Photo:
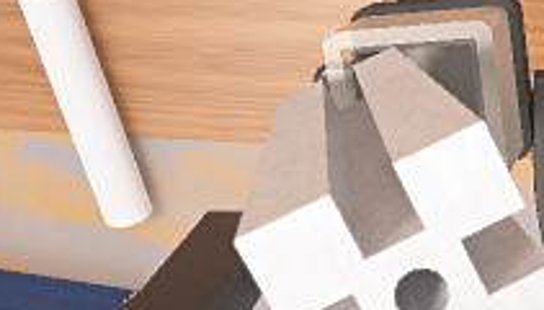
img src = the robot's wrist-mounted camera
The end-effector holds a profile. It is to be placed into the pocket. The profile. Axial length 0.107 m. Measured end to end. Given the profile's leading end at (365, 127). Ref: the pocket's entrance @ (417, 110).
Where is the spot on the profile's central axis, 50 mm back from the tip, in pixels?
(382, 175)

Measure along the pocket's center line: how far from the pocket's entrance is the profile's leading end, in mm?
4 mm

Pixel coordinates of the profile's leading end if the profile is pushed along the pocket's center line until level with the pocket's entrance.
(371, 122)

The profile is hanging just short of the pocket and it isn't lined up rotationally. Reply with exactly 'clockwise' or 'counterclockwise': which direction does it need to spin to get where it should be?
clockwise

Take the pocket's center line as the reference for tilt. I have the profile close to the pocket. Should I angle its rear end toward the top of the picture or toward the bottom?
Bottom

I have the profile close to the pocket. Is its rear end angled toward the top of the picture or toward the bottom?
Top

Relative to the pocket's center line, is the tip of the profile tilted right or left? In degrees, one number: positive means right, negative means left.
-17

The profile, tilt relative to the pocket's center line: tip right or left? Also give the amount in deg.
Left, 17°

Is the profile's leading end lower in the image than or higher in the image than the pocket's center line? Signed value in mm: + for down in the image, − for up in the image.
2

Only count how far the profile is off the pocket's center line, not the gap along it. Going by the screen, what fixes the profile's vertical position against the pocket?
Bring it higher

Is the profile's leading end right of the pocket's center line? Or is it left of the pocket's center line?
Left

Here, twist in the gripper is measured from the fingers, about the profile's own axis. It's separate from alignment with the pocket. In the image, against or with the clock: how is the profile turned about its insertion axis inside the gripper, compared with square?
against the clock

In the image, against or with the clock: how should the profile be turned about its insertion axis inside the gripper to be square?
with the clock
